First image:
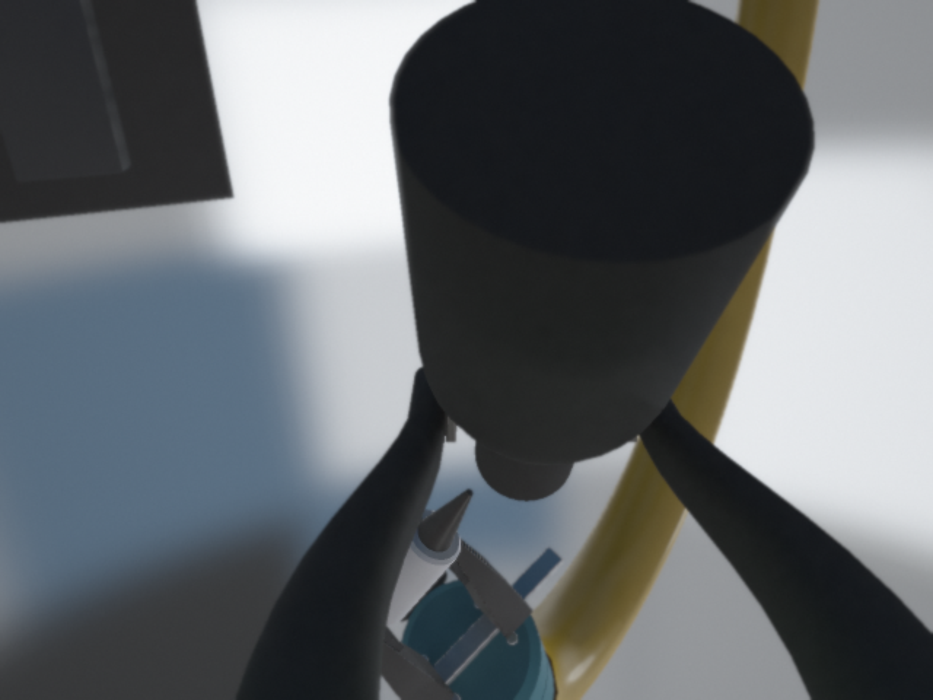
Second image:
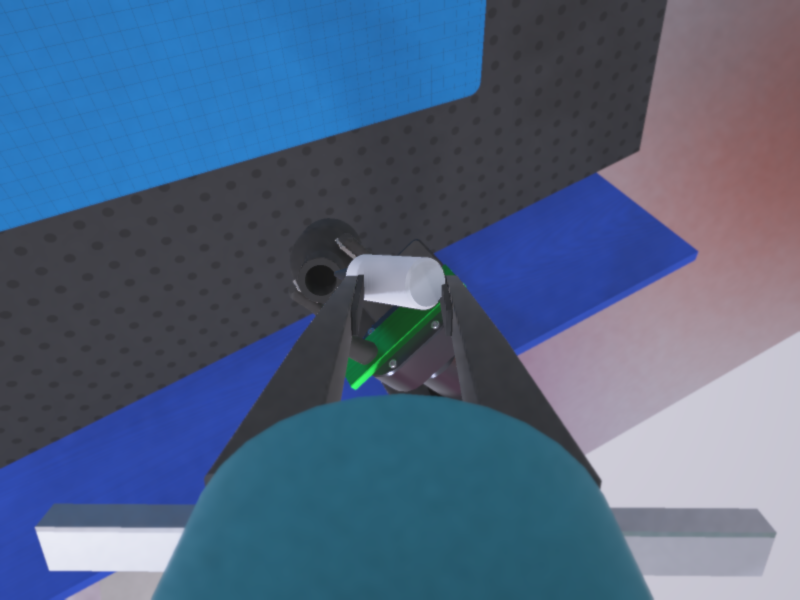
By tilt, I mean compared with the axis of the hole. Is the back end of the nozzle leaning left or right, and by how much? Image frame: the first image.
Left, 25°
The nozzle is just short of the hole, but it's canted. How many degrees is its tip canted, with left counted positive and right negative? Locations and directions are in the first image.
-25°
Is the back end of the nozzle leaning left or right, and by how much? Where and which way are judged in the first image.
Left, 25°
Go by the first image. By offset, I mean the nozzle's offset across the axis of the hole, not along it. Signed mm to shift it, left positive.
-11 mm
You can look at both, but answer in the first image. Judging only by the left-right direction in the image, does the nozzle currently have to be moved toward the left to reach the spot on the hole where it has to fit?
No
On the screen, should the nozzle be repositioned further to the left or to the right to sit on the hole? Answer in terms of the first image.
It should be repositioned further to the right.
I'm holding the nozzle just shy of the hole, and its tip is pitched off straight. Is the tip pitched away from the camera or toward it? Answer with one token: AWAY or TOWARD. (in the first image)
AWAY
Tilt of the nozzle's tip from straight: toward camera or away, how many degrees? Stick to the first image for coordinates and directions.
Away, 24°
